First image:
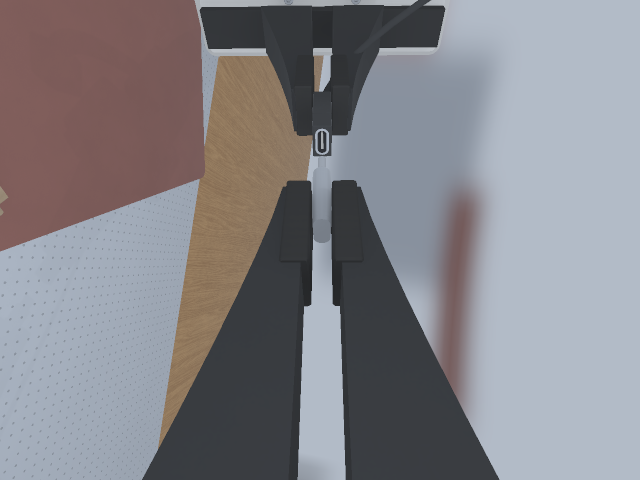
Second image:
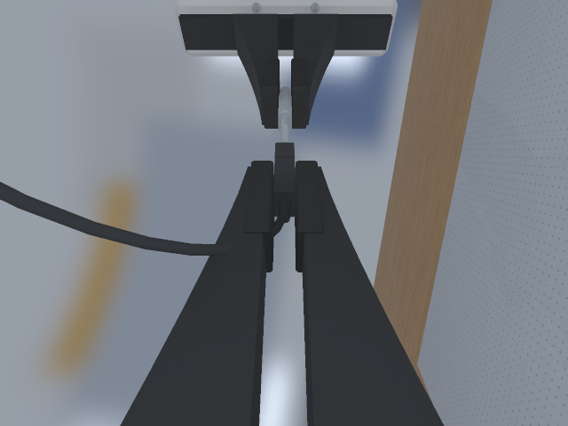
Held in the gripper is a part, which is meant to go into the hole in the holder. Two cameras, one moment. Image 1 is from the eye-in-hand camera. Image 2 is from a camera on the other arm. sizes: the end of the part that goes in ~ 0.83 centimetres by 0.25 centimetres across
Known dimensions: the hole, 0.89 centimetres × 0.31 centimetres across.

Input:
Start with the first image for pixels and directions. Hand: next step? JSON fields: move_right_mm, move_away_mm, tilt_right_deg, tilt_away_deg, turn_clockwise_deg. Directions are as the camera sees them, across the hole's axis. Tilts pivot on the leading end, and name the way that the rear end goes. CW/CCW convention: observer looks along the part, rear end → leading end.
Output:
{"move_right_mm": 0.0, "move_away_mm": 0.0, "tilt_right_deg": 0, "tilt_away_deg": 0, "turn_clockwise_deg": 0}
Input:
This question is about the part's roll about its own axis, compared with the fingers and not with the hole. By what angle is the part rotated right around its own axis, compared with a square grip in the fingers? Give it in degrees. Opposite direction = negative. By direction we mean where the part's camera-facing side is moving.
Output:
0
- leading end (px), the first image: (322, 166)
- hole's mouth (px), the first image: (322, 142)
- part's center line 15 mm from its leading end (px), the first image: (321, 198)
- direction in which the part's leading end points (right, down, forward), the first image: [0.00, -0.74, 0.67]
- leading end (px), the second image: (285, 134)
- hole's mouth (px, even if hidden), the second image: (284, 155)
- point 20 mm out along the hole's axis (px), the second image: (285, 124)
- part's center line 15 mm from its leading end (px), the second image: (285, 112)
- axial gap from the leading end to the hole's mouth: 13.4 mm
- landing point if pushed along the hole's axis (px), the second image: (284, 155)
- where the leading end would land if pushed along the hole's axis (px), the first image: (322, 142)
